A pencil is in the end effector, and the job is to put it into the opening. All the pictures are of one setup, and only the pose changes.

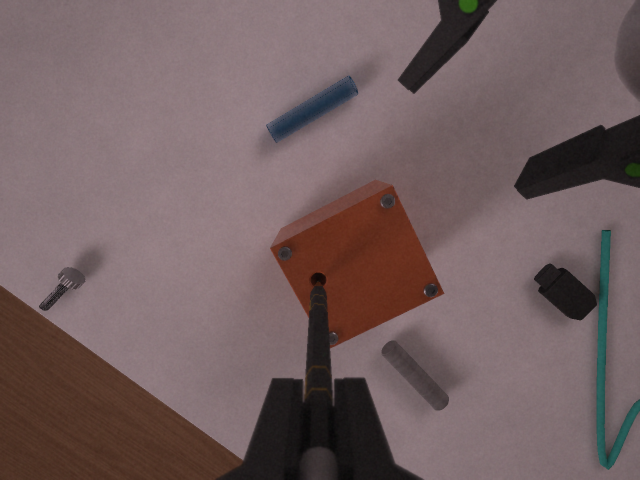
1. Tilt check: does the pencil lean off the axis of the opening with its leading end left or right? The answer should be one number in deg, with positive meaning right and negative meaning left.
0
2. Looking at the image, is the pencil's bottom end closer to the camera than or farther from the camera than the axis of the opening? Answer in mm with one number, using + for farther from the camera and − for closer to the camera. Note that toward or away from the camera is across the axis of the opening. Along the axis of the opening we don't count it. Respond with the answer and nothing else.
0.0
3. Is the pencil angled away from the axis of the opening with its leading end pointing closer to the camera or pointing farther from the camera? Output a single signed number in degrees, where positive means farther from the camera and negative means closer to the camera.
0
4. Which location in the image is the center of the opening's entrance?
[318, 280]
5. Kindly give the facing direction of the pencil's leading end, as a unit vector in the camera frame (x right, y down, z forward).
[0.00, -0.20, 0.98]

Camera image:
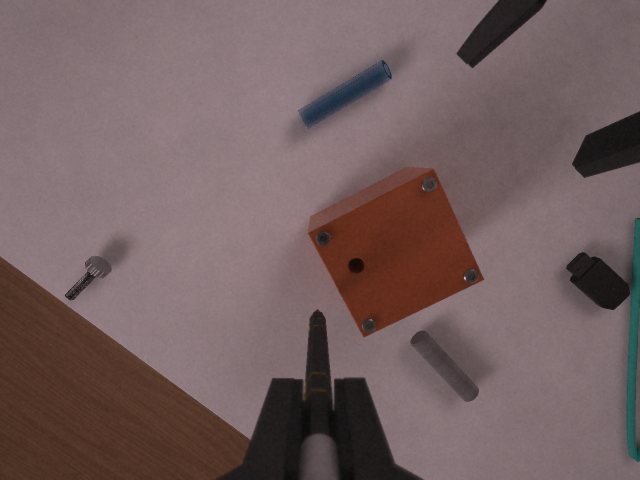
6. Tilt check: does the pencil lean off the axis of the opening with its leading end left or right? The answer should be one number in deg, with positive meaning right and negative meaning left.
-1
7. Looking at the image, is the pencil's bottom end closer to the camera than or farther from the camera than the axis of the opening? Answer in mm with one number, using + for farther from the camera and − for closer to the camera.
18.9
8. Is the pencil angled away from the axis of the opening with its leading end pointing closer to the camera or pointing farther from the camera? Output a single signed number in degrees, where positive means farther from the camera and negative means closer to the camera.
8
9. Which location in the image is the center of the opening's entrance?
[356, 266]
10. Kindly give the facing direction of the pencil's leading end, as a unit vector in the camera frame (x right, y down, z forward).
[-0.01, -0.05, 1.00]

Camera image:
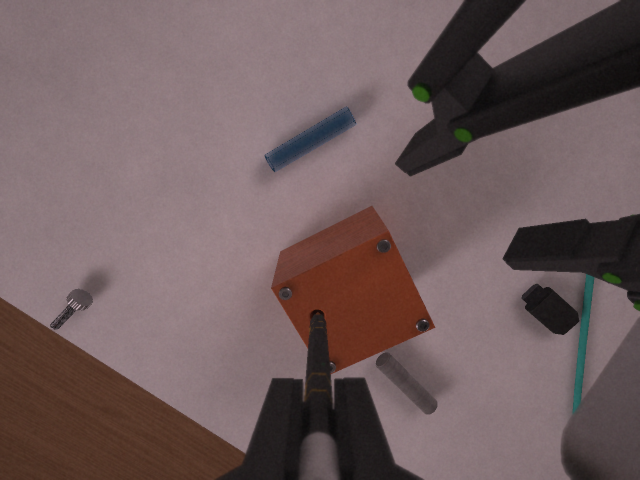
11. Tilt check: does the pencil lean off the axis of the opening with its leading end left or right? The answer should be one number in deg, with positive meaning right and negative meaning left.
0
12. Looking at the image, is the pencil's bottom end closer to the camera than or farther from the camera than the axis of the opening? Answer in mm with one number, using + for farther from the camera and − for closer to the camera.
-7.1
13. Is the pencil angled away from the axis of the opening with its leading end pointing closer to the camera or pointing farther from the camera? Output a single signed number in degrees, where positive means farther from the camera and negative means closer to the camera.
15
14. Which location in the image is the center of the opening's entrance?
[317, 316]
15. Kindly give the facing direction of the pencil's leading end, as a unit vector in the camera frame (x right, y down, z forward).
[-0.01, -0.04, 1.00]

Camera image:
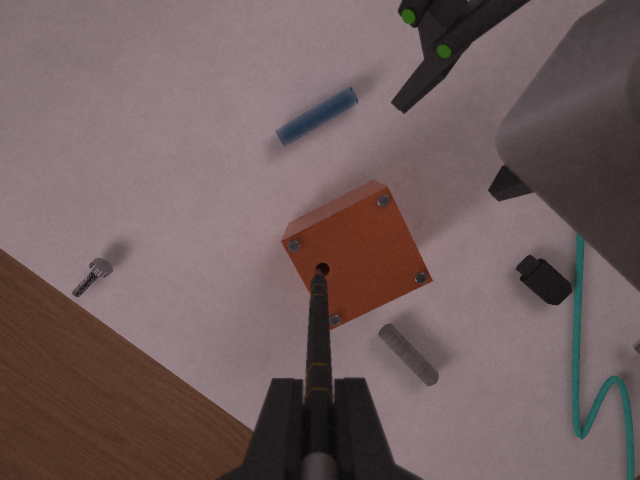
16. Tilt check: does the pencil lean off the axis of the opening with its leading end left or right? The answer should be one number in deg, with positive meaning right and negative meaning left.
0
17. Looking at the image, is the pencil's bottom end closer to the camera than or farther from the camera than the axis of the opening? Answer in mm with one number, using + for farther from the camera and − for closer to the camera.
-9.5
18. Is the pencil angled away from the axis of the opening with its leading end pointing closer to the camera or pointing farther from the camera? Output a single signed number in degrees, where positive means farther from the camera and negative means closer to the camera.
-2
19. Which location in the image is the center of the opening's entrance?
[323, 269]
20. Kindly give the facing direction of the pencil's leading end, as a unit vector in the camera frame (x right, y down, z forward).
[0.00, -0.26, 0.97]

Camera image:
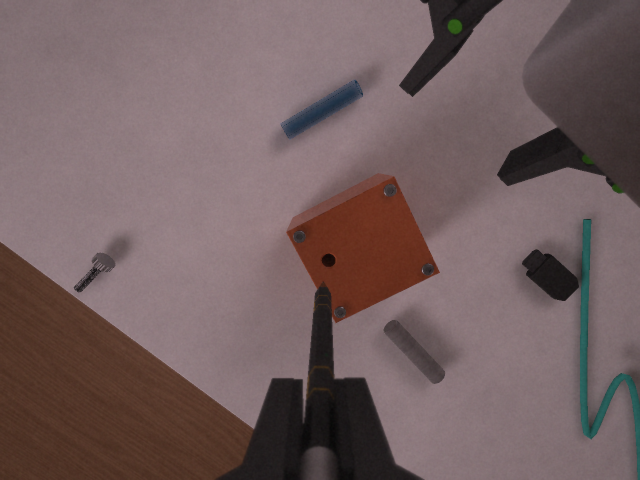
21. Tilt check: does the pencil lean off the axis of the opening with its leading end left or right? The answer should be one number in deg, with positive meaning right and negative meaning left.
1
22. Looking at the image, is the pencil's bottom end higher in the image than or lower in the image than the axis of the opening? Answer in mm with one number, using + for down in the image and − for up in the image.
3.6
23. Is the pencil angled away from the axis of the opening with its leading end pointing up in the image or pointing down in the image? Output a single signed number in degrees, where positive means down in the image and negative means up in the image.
0
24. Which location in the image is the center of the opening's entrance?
[328, 260]
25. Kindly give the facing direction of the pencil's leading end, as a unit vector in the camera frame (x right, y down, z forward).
[0.02, -0.19, 0.98]

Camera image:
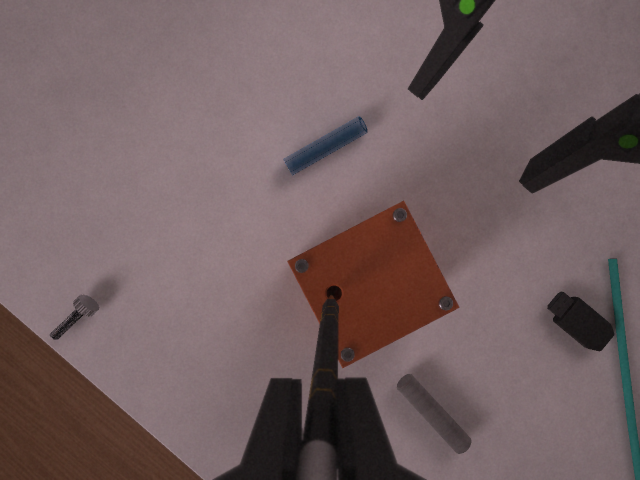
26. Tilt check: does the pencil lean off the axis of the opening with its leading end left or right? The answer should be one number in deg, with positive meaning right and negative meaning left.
3
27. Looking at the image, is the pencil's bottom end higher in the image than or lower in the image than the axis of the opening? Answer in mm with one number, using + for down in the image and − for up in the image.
0.6
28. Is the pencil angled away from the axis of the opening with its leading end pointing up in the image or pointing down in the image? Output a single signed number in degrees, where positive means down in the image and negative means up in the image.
-8
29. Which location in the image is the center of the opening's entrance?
[334, 293]
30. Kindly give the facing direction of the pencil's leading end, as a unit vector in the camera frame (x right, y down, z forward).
[0.05, -0.13, 0.99]

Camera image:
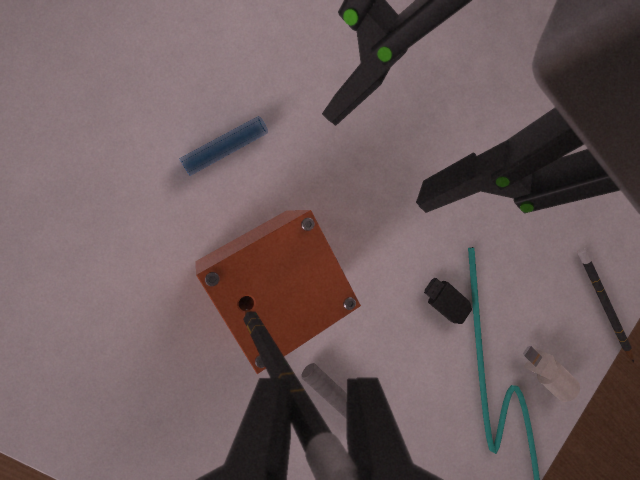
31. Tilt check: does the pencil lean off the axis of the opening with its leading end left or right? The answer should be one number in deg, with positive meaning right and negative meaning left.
0
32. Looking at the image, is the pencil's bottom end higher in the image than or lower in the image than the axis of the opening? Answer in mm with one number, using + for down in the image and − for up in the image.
0.7
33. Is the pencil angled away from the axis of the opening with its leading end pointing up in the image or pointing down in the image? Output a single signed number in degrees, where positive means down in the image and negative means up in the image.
0
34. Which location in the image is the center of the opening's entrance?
[246, 303]
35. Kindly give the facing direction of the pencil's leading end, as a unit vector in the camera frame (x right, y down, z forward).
[-0.31, -0.06, 0.95]

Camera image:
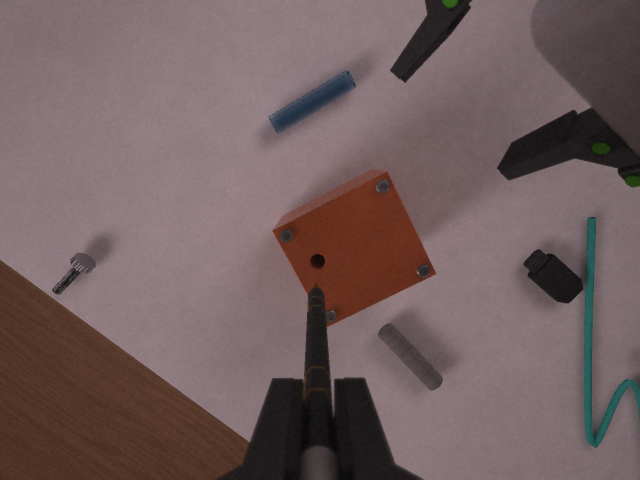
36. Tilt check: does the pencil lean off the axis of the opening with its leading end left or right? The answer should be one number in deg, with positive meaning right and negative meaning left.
-1
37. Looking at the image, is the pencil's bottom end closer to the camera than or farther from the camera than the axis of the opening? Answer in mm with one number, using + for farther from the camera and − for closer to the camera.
7.2
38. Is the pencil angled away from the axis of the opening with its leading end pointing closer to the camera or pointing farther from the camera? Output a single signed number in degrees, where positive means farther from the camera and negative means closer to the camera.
1
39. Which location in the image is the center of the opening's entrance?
[317, 261]
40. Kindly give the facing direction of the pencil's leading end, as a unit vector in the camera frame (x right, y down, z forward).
[-0.01, -0.18, 0.98]
